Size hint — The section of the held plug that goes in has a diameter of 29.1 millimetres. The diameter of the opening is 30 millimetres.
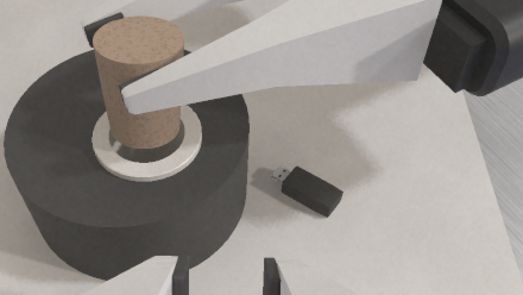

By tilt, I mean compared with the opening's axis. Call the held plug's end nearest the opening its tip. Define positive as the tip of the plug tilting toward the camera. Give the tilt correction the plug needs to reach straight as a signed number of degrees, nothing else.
-8

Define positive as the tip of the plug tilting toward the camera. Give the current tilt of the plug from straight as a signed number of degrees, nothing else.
8

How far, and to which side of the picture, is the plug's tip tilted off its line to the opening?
5° to the left
